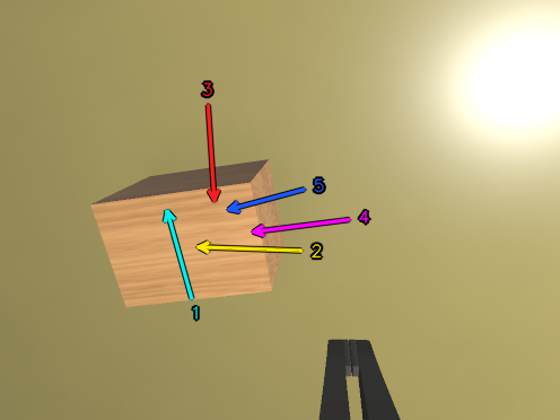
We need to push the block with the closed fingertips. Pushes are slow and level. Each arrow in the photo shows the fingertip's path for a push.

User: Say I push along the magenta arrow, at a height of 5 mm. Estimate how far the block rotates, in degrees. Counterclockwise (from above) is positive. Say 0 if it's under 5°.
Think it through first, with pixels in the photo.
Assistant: The push goes from (348, 219) to (253, 231).
In the photo, it goes mostly left.
The center of mass is at (203, 226). Projected to the push's height, it's at (216, 212).
The push's line passes below the center of mass.
Pushing left, below the center of mass, turns it clockwise.
Answer: -14
